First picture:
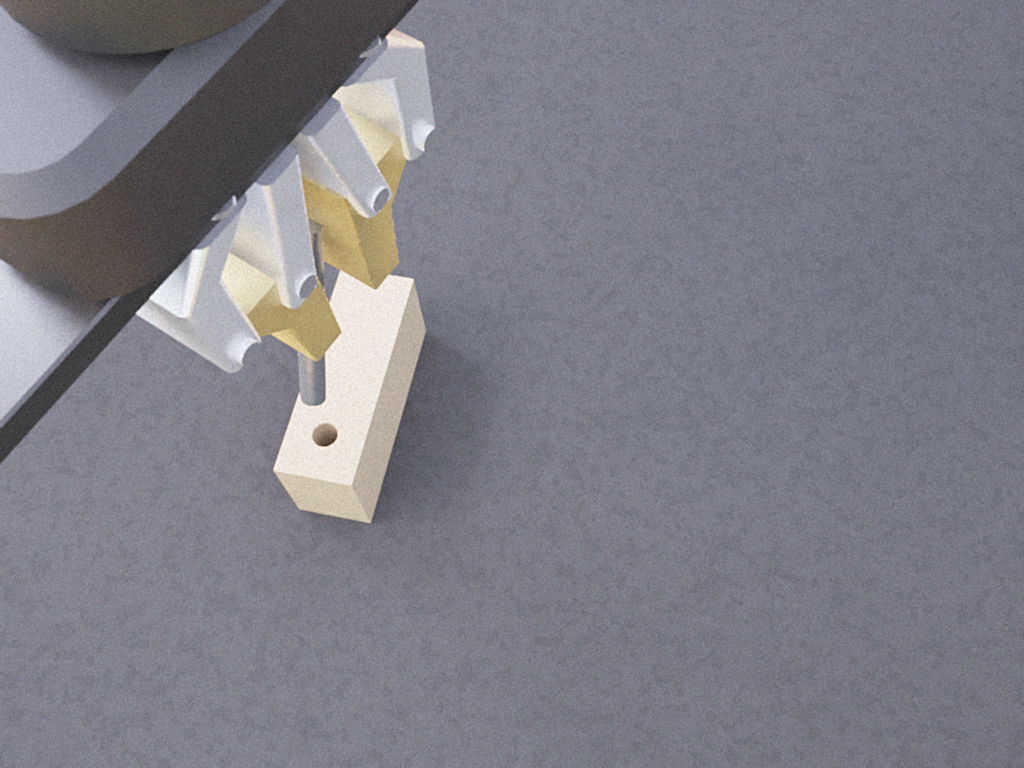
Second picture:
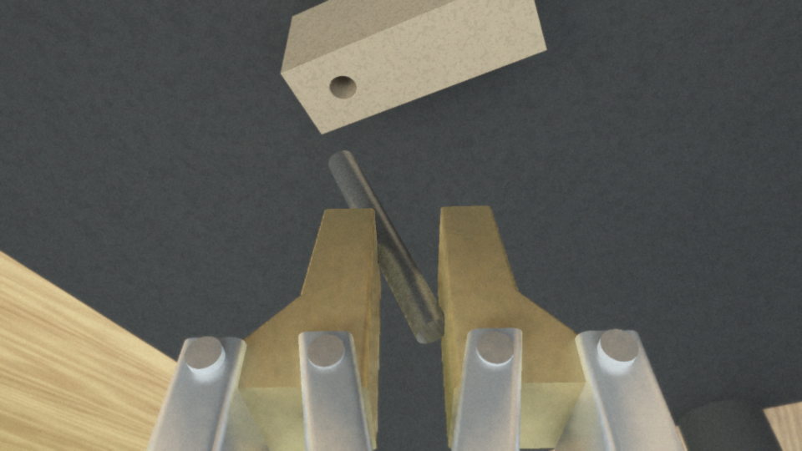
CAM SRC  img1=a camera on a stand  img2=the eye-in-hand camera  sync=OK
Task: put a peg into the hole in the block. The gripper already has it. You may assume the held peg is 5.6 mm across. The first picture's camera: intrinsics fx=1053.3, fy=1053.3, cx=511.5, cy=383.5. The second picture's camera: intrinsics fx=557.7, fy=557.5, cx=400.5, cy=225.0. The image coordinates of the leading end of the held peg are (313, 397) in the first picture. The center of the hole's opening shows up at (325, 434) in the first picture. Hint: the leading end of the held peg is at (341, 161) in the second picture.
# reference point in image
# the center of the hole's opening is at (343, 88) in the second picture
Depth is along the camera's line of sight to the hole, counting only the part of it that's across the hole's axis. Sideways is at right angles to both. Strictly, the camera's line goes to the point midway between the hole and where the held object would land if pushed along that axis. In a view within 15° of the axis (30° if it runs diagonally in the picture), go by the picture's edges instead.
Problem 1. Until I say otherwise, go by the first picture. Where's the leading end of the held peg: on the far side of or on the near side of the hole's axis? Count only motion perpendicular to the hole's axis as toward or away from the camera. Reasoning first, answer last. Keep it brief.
The first picture: tip at (313, 397), hole at (325, 434)
The second picture: tip at (341, 161), hole at (343, 88)
Let g be the gap along the axis, d the offset away from the first picture's camera, and s the offset to the right in the first picture
s ≈ 1.5 mm
In the first picture it looks 8.3 mm out along the axis: 0.45 g + 0.89 d - 0.01 s = 8.3
In the second picture it looks 14.9 mm out along the axis: 0.55 g - 0.79 d + 0.27 s = 14.9
Solving: g = 23.0 mm, d = -2.3 mm
Answer: near side
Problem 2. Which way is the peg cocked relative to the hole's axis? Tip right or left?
left
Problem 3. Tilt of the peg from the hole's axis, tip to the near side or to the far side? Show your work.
Tip at (313, 397)
10 mm back along its center line: (312, 364)
If it were straight, that would be at (303, 376)
The difference has a component of 8.6 px to the far side
At about 4.16 px/mm, that's 8.6 / 4.16 = 2.1 mm
Its rear end leans asin(2.1 / 10) = 12° that way, so its tip points to the near side
Answer: near side
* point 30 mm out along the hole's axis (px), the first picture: (295, 377)
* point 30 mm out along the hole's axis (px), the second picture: (337, 175)
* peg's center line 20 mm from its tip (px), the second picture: (374, 223)
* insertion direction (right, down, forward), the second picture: [-0.03, -0.74, 0.68]
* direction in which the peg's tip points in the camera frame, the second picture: [-0.38, -0.64, 0.67]
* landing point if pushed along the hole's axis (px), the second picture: (345, 97)
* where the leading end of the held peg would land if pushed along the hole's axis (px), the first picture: (334, 439)
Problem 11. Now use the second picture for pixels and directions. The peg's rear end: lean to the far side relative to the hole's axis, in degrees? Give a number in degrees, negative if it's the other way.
-6
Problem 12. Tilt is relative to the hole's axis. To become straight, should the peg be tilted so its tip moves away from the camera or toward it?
It should be tilted so its tip moves toward the camera.
